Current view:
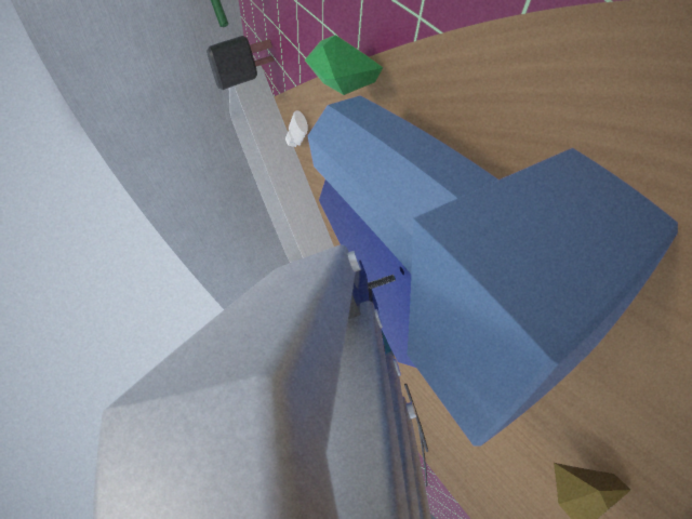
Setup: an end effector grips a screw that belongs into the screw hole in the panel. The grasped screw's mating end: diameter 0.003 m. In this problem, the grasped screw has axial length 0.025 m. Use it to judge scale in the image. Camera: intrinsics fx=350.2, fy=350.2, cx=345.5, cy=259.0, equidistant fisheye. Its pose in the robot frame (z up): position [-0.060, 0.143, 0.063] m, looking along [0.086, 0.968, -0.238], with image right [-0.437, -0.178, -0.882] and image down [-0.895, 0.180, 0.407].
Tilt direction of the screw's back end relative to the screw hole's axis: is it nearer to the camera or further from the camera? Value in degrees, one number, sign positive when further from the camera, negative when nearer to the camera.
5
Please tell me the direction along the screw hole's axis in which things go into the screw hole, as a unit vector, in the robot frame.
[0.00, 0.00, -1.00]
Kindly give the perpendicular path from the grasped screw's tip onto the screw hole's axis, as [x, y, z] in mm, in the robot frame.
[1.0, -3.2, 0.0]
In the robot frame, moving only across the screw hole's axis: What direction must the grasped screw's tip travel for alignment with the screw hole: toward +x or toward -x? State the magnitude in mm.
+x, 1 mm
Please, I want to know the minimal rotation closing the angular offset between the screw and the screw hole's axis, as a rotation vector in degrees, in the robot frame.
[5, -7, 0]
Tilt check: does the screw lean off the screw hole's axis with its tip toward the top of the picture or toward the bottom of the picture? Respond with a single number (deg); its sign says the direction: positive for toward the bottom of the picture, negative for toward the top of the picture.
7
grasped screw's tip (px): (394, 277)
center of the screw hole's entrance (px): (401, 270)
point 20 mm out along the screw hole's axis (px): (354, 294)
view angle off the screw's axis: 75 degrees
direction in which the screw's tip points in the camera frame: [0.94, -0.30, 0.14]
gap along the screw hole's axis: 3 mm
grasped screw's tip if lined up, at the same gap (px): (395, 273)
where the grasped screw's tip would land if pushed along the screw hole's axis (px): (400, 274)
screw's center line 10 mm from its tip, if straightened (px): (371, 288)
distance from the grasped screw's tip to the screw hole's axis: 3 mm
